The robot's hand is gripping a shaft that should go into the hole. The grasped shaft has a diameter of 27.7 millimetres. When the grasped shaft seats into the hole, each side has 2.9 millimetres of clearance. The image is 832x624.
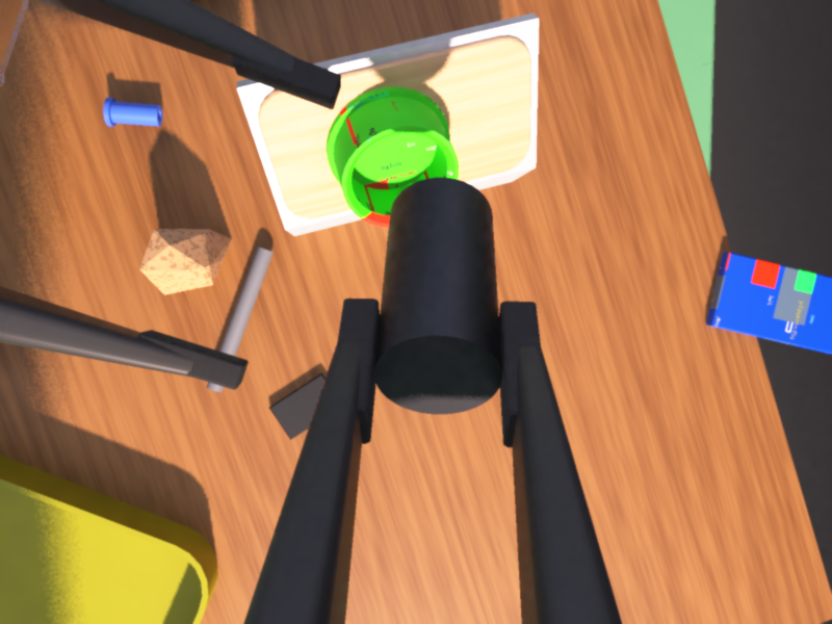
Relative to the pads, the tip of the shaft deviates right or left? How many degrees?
0°
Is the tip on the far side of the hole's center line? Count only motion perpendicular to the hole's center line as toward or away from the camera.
no
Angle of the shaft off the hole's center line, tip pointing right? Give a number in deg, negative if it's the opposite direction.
15
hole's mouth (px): (401, 179)
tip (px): (441, 219)
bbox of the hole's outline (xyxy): [352, 136, 449, 219]
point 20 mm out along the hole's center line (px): (415, 216)
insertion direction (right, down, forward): [-0.24, -0.71, 0.66]
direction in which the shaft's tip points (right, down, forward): [0.04, -0.73, 0.68]
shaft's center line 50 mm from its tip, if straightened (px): (500, 360)
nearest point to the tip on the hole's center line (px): (438, 274)
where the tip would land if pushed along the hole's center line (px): (401, 126)
